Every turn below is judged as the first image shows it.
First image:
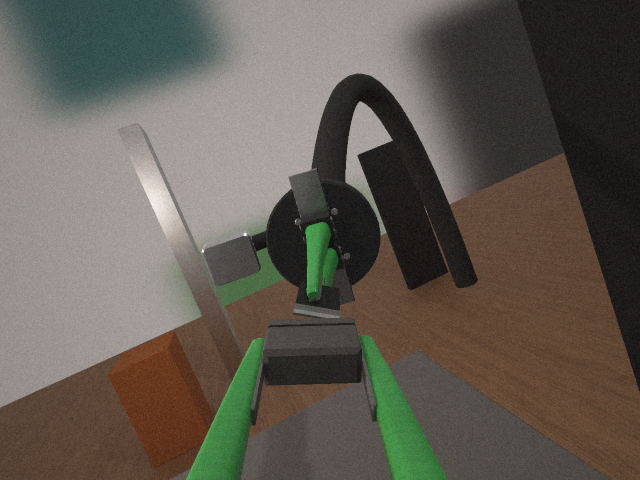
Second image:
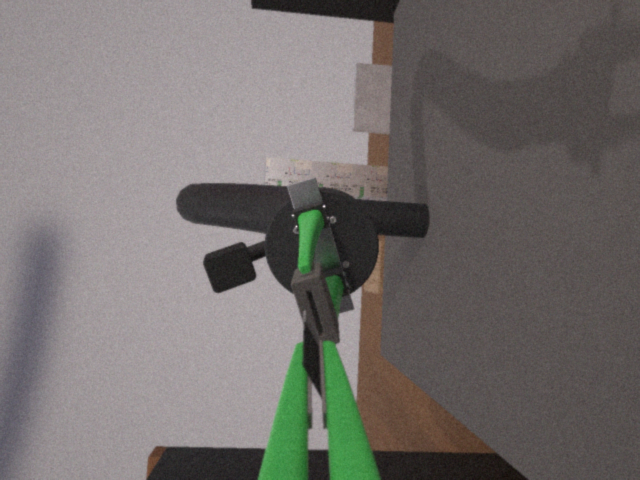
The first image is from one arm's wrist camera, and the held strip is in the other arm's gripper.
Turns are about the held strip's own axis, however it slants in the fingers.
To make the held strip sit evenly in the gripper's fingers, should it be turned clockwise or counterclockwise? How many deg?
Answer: Counterclockwise, 26°
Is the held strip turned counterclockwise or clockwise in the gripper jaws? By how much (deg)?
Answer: Clockwise, 26°
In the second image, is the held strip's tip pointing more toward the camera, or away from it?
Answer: Away
